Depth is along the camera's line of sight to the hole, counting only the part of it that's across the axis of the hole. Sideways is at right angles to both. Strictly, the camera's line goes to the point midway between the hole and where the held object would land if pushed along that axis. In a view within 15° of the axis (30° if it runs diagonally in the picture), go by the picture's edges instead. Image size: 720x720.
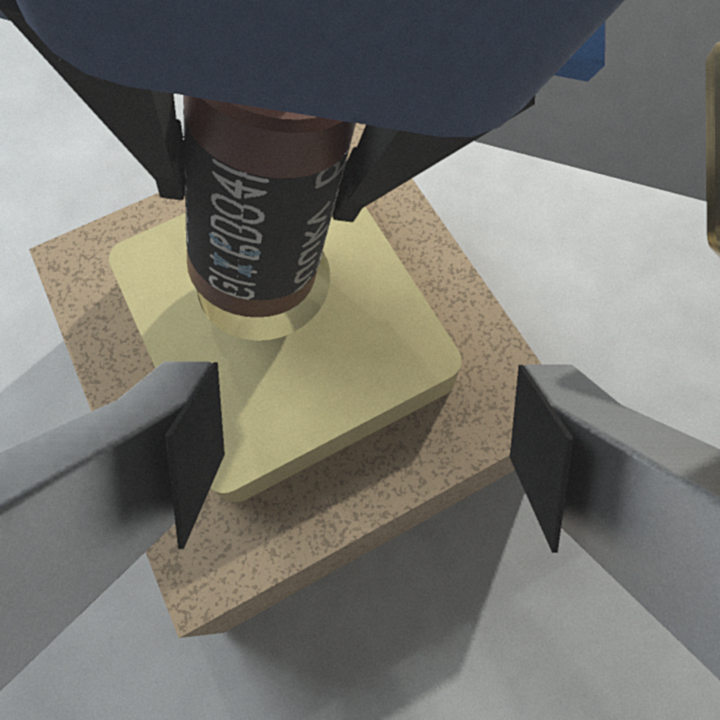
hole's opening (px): (263, 279)
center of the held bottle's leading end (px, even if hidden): (252, 267)
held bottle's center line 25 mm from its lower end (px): (258, 217)
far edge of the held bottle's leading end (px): (236, 224)
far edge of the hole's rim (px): (244, 226)
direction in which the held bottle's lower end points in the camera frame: [-0.22, 0.49, 0.84]
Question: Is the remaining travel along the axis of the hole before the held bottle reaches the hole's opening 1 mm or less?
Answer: no
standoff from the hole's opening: 1.4 cm
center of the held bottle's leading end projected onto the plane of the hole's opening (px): (259, 287)
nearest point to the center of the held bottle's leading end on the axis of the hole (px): (256, 259)
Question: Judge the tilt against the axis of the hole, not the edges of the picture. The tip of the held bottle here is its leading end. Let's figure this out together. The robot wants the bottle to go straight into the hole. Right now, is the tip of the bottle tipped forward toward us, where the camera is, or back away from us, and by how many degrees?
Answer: Forward toward us, 3 degrees.
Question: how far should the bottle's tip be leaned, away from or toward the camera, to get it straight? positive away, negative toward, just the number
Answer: +3°
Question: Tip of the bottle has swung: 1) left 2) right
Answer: 1
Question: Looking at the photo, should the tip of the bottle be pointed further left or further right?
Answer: It should be pointed further right.
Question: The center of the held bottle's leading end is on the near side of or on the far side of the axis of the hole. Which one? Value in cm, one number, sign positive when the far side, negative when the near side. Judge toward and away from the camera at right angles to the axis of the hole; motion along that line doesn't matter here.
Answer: -0.3
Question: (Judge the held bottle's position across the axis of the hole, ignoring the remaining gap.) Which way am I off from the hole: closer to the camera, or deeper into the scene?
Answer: Closer to the camera.
